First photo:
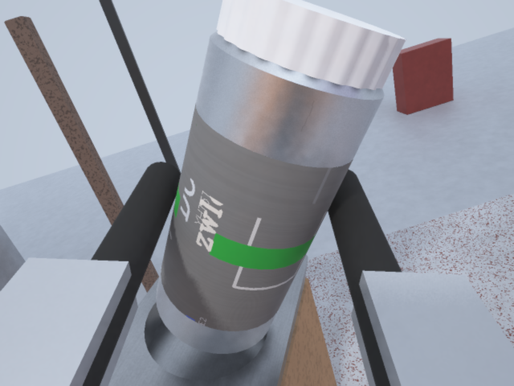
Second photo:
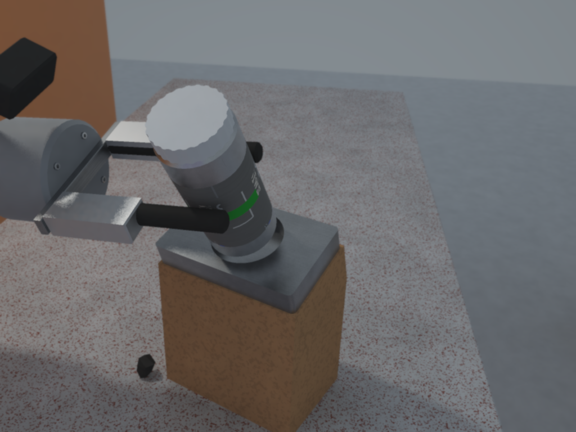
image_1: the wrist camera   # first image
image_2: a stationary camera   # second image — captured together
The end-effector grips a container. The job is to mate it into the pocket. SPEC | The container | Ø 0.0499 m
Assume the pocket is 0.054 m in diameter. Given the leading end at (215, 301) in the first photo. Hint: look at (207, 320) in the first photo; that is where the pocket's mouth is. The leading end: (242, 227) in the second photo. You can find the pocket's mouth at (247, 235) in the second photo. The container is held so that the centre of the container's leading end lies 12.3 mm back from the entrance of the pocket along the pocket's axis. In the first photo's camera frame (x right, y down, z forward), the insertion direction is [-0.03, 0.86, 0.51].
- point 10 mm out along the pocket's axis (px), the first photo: (206, 304)
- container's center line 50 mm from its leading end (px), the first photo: (247, 208)
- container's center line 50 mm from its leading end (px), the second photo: (221, 186)
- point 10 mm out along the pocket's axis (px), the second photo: (244, 225)
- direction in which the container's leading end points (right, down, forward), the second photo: [0.20, 0.54, 0.82]
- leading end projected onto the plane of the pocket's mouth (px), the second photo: (245, 239)
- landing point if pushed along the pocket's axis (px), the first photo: (216, 320)
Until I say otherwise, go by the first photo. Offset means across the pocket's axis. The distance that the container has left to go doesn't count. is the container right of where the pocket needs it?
yes
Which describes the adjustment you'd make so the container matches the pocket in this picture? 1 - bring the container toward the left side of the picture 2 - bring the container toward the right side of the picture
1
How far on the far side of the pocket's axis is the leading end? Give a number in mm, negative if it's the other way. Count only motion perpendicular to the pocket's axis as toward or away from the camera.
-0.6
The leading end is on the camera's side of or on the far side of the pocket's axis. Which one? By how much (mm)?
camera's side, 0.6 mm
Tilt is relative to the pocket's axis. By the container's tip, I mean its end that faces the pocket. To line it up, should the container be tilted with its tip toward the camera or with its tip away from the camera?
Tilt it 3° with its tip toward the camera.
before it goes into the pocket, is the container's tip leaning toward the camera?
no
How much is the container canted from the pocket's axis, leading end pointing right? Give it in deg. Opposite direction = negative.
-14
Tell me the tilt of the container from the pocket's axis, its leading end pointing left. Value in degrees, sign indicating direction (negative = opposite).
14
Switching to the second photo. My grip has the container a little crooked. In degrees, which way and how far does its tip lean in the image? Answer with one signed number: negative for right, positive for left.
-8°
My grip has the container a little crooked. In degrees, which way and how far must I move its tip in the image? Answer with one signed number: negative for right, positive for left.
8°
